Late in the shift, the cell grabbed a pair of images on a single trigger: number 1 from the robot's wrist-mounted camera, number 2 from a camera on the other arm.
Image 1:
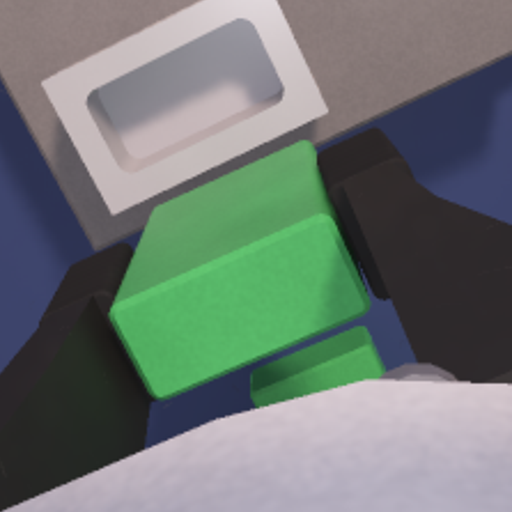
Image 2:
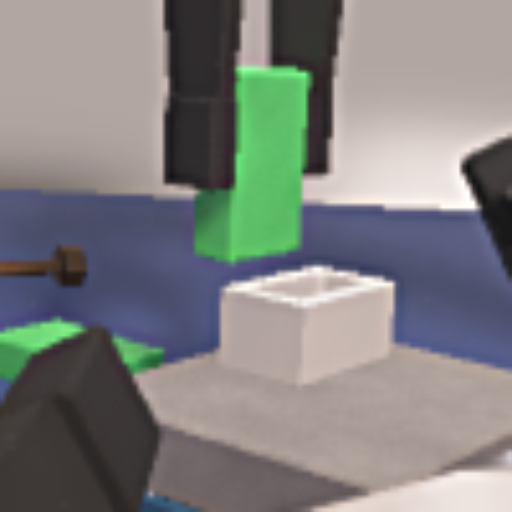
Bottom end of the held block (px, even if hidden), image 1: x=245, y=209
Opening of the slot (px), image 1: x=185, y=97
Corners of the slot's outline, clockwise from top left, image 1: x=80, y=96, x=248, y=12, x=289, y=98, x=124, y=178
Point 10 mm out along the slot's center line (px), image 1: x=180, y=105
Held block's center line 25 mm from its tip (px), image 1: x=242, y=251
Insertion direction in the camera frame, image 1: [0.02, -0.25, 0.97]
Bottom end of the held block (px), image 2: x=246, y=252
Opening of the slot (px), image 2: x=311, y=285
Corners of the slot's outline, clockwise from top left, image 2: x=249, y=288, x=321, y=271, x=369, y=282, x=300, y=299
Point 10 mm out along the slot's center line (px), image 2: x=313, y=248
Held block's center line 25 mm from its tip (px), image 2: x=251, y=163
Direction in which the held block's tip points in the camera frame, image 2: [-0.06, 0.98, 0.19]
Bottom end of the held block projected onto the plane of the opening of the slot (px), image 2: x=245, y=271
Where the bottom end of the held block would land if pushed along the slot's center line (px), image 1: x=246, y=201
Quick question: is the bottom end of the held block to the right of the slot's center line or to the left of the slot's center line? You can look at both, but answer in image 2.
Left
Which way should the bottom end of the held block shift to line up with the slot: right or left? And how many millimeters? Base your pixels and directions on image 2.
18.3 mm right
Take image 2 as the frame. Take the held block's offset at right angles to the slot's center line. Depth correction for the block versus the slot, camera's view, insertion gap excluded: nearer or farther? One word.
nearer
